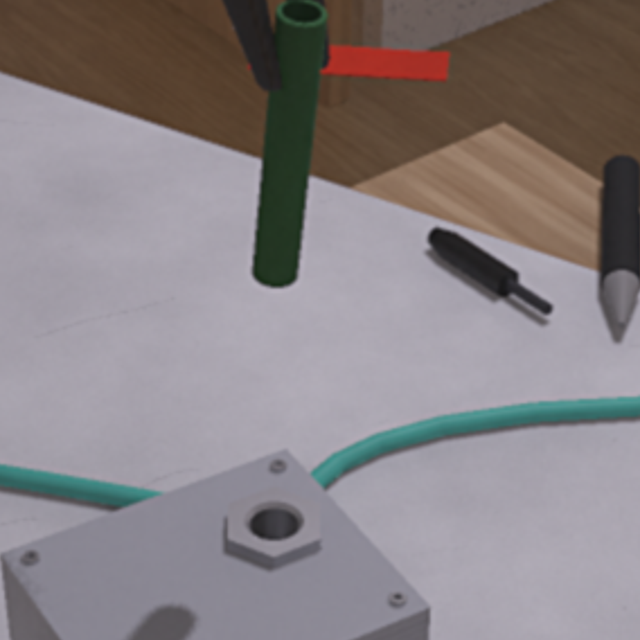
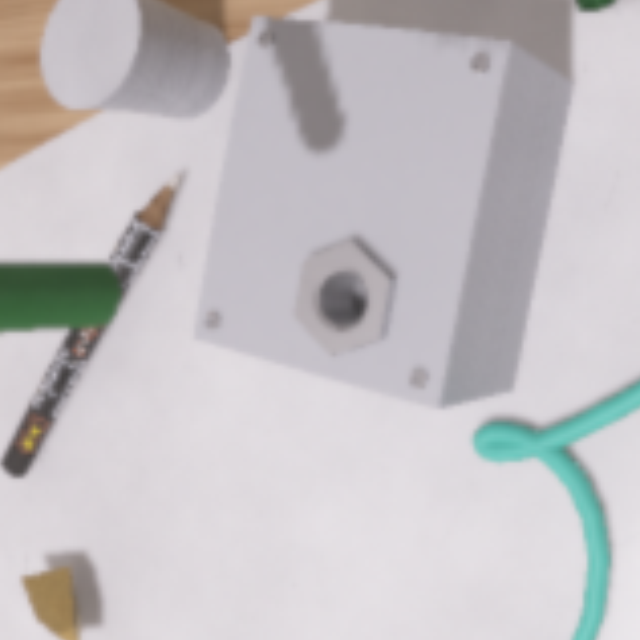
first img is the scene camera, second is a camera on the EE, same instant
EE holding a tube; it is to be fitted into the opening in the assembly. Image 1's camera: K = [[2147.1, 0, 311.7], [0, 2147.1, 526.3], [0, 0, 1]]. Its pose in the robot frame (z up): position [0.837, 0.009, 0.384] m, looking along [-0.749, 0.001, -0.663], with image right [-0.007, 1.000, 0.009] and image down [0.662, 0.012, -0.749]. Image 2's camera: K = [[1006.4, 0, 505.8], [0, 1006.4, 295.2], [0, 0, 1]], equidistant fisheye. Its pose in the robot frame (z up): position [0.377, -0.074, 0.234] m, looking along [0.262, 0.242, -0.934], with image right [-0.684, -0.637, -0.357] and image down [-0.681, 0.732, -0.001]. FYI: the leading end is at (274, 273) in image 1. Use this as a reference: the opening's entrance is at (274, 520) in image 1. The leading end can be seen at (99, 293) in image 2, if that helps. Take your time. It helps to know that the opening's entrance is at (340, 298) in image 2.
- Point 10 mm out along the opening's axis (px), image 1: (273, 488)
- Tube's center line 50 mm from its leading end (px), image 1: (295, 73)
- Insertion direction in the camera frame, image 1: [-0.01, 0.75, 0.66]
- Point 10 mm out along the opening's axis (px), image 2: (315, 298)
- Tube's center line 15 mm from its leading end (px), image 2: (22, 296)
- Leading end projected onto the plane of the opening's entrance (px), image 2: (334, 294)
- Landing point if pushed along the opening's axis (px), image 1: (275, 525)

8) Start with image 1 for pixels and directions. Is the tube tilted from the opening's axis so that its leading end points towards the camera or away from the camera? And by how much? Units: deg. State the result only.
Away, 3 deg

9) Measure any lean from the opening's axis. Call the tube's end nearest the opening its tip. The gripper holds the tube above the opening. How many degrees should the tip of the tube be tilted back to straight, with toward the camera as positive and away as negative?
+3°
